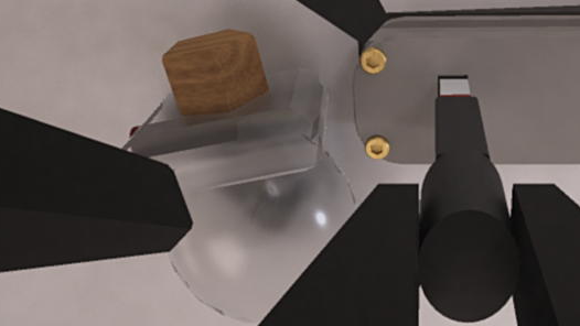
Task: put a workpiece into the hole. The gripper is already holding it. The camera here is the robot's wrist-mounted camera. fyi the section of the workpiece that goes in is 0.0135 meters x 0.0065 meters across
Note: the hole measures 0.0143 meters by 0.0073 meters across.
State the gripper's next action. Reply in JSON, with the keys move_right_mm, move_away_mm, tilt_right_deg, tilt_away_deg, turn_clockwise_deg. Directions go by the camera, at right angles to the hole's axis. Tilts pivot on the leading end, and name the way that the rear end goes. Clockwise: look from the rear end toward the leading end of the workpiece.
{"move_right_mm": -0.2, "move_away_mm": 0.0, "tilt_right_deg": 0, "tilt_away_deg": 0, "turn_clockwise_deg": 0}
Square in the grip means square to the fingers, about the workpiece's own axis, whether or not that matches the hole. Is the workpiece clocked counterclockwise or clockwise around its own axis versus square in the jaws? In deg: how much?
0 deg
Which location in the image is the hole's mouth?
(452, 103)
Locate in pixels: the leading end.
(453, 104)
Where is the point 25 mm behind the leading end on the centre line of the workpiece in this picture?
(457, 150)
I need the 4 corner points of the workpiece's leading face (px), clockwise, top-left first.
(440, 79), (466, 79), (465, 128), (440, 128)
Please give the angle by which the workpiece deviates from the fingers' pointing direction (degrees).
0
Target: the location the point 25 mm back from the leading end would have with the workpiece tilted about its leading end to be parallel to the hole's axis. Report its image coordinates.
(457, 150)
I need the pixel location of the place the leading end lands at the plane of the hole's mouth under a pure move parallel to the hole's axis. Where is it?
(453, 103)
